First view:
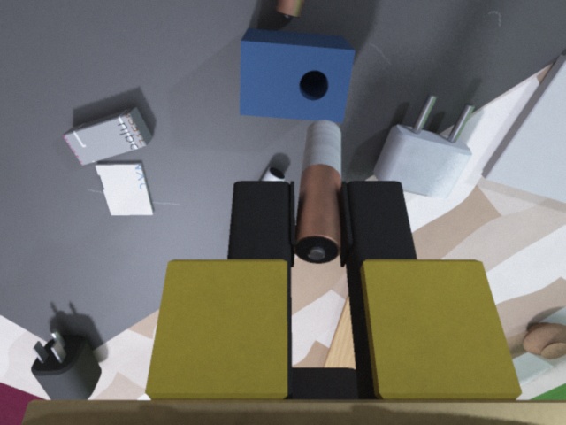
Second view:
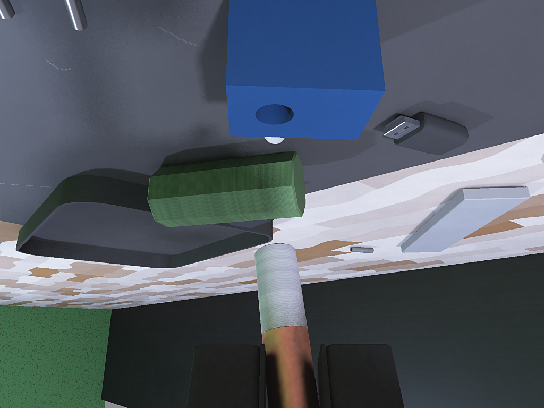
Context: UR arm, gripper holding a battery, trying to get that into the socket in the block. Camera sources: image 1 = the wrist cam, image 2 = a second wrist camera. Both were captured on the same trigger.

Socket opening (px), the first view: (313, 85)
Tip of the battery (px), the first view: (323, 134)
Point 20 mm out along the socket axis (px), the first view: (317, 101)
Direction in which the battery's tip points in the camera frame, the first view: [0.11, -0.73, 0.68]
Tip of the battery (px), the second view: (274, 251)
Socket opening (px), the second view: (274, 114)
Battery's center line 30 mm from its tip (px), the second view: (290, 378)
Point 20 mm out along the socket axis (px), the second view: (274, 177)
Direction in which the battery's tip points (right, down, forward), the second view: [-0.11, -0.84, 0.53]
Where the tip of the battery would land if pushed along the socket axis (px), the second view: (274, 108)
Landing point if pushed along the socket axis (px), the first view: (313, 94)

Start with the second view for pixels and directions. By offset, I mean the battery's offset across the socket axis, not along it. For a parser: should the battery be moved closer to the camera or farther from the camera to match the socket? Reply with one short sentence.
It should be moved farther from the camera.

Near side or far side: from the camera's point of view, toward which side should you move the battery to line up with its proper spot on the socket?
Far side

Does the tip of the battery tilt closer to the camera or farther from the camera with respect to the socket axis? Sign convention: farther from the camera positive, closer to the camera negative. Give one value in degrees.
+14

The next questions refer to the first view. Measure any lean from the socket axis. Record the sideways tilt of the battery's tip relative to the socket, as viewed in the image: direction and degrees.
Right, 10°
